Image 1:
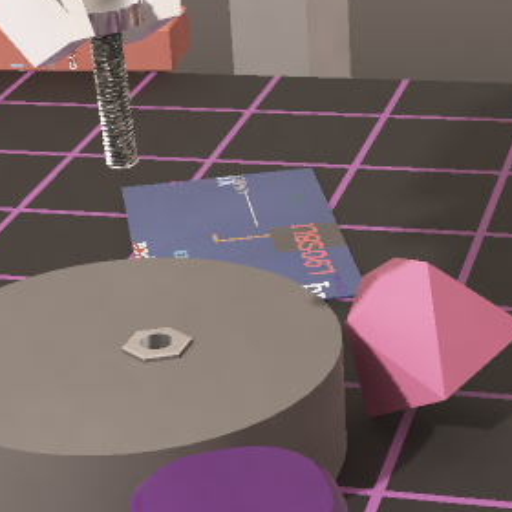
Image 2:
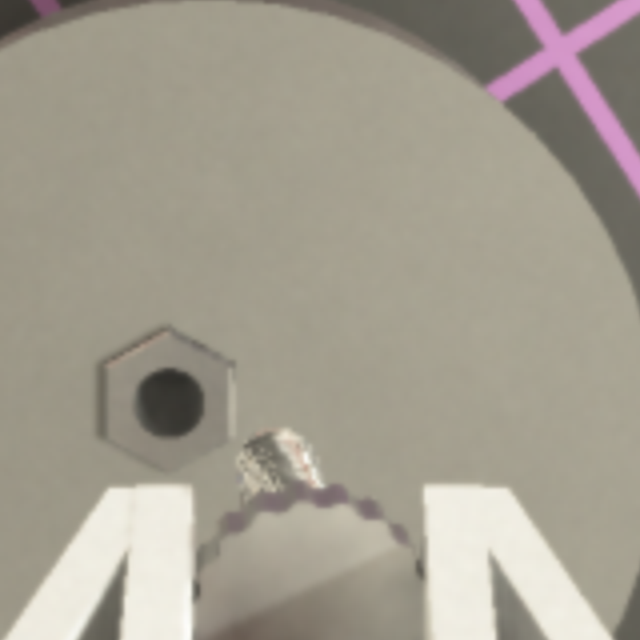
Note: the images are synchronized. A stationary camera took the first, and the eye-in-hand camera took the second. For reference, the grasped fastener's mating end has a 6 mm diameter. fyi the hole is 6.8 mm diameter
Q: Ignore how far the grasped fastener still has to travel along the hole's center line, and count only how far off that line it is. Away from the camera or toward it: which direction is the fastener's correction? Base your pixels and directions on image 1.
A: Away from the camera.
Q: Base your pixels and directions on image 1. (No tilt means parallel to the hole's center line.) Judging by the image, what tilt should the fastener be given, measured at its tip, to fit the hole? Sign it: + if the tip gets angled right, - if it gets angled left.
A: -2°
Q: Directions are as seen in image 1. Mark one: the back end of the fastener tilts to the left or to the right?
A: left
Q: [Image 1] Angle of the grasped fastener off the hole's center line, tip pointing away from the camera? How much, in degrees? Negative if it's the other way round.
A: 2
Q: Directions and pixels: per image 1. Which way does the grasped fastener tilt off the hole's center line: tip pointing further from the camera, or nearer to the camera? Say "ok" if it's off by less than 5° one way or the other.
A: ok
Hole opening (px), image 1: [156, 341]
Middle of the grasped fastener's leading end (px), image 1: [122, 163]
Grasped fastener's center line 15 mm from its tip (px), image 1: [112, 85]
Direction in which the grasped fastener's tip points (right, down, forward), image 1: [0.08, 0.86, 0.50]
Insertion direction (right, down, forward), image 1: [0.06, 0.88, 0.46]
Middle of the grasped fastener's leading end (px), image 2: [276, 465]
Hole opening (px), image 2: [169, 403]
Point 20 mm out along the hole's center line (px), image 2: [162, 469]
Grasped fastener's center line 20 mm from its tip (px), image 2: [297, 558]
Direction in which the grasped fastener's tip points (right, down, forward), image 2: [-0.08, -0.08, 0.99]
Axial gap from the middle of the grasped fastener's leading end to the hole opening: 42 mm
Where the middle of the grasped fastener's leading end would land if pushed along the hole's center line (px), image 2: [266, 326]
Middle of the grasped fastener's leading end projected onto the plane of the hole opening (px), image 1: [143, 368]
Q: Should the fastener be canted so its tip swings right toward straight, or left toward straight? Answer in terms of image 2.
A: Right
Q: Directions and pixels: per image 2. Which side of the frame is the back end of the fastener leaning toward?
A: Right
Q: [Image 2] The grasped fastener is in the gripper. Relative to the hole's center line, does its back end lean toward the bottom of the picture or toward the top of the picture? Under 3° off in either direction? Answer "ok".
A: ok
